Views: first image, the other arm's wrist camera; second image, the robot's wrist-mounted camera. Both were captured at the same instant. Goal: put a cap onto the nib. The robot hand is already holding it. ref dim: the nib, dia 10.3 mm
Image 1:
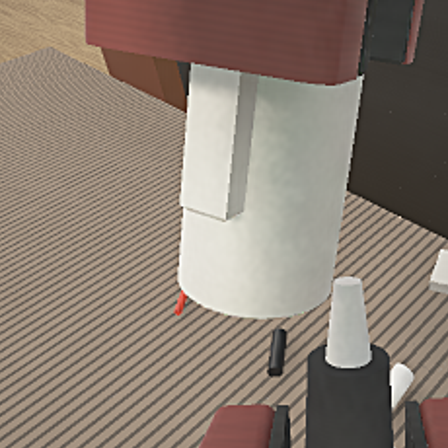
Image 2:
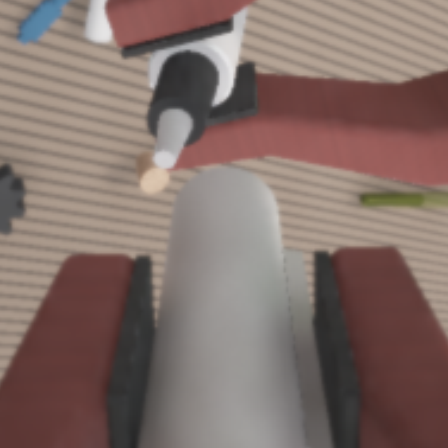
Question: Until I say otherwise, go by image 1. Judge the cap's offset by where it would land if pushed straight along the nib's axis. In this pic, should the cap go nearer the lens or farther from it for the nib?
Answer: Farther
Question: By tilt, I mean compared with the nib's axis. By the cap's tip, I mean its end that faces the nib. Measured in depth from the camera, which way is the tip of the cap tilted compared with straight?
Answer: Away from the camera
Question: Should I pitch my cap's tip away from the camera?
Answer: No.
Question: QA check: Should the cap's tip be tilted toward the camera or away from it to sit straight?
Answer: The tip should be tilted 10° toward the camera.
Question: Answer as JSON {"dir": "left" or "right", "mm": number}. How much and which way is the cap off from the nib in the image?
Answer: {"dir": "left", "mm": 10}
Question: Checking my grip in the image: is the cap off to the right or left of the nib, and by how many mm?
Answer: Left, 10 mm
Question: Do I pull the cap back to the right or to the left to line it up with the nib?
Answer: right
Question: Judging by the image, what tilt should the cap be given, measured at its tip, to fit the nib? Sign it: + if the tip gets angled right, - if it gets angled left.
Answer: 8°
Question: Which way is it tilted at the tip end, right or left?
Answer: left
